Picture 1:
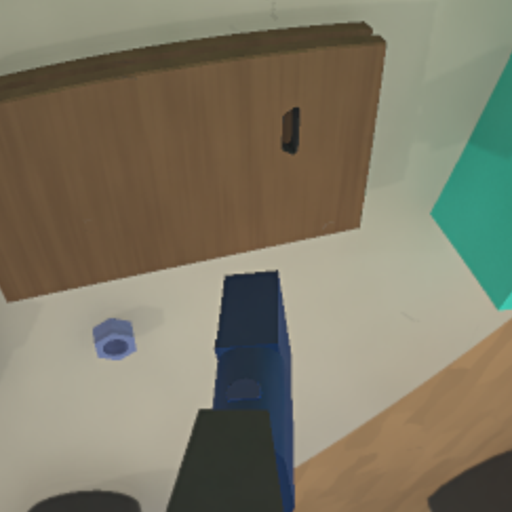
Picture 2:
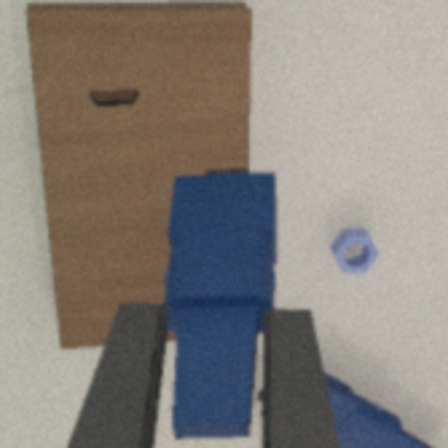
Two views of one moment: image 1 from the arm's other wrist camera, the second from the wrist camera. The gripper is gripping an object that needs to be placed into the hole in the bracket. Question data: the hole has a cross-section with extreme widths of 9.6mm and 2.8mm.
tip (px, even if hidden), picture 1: [260, 294]
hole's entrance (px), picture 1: [290, 131]
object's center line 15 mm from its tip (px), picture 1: [258, 356]
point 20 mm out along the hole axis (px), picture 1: [333, 203]
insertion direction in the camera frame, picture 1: [-0.30, -0.68, 0.67]
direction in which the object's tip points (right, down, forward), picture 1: [0.01, -0.57, 0.82]
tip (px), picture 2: [228, 172]
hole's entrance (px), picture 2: [114, 98]
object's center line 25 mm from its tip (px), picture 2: [222, 260]
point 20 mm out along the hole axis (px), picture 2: [118, 127]
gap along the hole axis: 17.0 mm
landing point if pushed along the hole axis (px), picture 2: [216, 144]
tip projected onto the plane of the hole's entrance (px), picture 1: [235, 229]
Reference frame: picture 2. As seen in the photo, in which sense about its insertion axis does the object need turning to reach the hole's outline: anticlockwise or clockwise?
clockwise
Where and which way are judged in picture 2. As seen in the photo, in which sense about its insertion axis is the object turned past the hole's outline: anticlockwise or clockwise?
anticlockwise
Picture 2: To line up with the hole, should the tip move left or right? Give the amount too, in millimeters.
17.2 mm left
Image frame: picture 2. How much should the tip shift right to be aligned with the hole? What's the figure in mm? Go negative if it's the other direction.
-17.2
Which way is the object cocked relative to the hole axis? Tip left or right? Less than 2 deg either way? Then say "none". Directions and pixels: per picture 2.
right
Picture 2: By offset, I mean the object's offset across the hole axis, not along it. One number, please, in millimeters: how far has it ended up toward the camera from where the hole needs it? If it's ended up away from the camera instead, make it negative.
-15.4 mm
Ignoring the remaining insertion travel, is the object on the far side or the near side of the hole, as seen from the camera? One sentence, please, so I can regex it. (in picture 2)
It is on the far side.
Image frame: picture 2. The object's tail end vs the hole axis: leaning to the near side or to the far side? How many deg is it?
15 deg to the far side
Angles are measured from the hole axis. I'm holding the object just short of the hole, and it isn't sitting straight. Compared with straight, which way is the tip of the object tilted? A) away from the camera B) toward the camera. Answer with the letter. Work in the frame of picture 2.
B
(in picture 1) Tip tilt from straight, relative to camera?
16° away from the camera.
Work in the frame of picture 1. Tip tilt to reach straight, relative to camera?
16° toward the camera.
